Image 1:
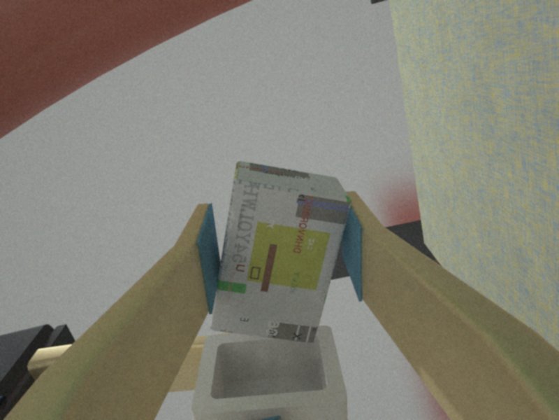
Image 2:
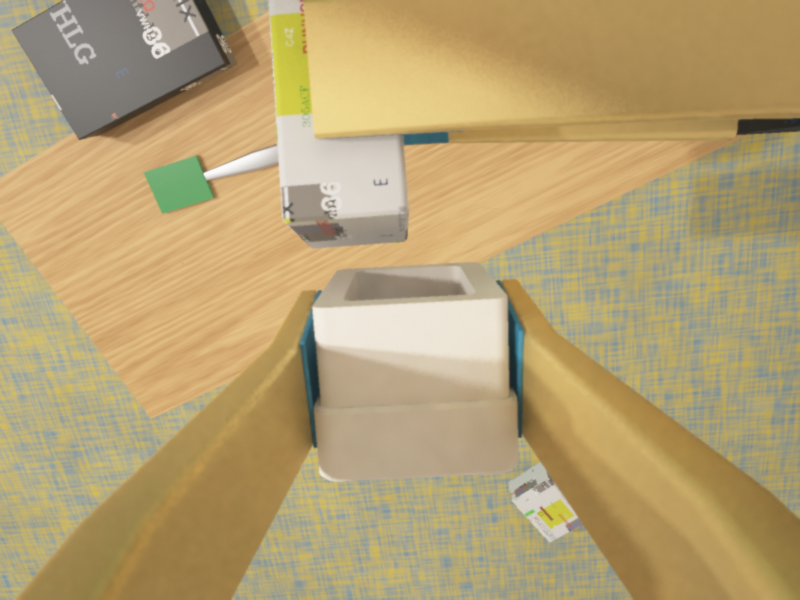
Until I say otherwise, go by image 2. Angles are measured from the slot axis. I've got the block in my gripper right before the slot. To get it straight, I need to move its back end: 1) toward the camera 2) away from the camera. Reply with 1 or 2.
1
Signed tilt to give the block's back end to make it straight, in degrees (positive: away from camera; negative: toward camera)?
-15.3°
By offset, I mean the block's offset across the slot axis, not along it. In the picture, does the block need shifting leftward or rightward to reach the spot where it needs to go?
It needs shifting rightward.
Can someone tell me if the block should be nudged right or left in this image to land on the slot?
It should be nudged right.
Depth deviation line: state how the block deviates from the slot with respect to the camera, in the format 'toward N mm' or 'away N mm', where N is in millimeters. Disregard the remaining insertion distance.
toward 0.6 mm
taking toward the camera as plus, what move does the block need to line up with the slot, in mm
-0.6 mm
